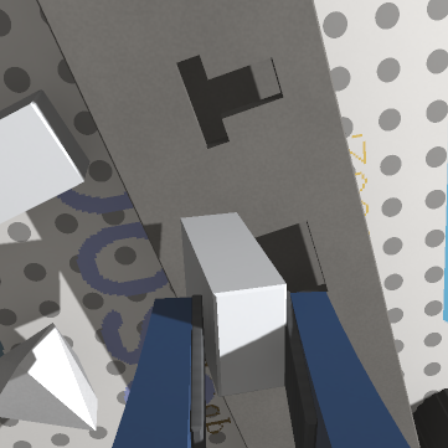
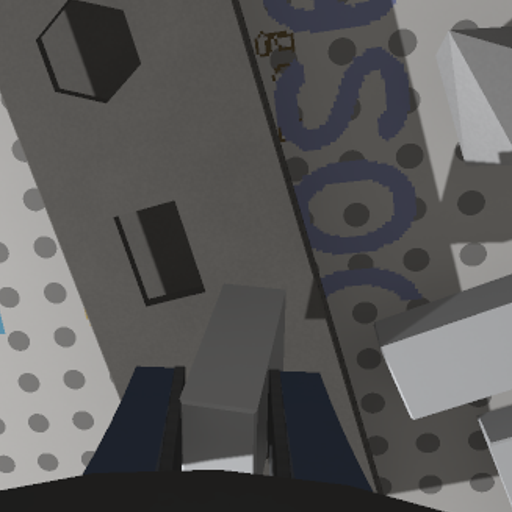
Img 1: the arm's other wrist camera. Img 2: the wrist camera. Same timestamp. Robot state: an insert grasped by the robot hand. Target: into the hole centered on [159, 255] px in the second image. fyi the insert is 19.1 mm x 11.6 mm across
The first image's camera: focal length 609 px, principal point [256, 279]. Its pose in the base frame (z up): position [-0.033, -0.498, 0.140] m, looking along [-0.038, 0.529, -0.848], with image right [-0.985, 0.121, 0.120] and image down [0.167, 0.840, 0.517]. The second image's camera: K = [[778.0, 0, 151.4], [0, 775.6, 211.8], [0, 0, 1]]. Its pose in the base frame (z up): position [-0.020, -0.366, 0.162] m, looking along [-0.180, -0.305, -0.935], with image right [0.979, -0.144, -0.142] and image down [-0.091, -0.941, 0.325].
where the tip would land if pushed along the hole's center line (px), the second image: [255, 303]
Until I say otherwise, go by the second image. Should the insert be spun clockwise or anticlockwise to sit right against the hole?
anticlockwise
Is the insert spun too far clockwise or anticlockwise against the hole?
clockwise
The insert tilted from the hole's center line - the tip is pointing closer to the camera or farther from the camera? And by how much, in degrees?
closer, 7°
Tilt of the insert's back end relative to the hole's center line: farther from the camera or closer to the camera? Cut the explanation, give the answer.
farther
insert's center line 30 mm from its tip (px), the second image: [224, 432]
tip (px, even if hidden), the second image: [254, 328]
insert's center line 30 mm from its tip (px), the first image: [243, 326]
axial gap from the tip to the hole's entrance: 1.13 cm
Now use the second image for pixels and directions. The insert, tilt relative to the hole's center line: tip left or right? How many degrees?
right, 7°
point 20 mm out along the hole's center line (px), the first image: [307, 313]
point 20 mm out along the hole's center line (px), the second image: [145, 296]
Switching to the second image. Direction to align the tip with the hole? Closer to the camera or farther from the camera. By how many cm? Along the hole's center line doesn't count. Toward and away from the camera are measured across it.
closer, 0.66 cm
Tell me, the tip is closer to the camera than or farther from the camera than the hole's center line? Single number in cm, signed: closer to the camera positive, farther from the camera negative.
-0.66
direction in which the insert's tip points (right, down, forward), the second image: [0.27, -0.41, 0.87]
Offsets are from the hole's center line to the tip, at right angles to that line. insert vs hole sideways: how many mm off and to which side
20.8 mm, right
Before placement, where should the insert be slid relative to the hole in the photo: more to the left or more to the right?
It should be slid more to the left.
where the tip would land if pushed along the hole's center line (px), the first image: [208, 233]
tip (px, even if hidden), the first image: [210, 257]
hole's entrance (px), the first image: [291, 265]
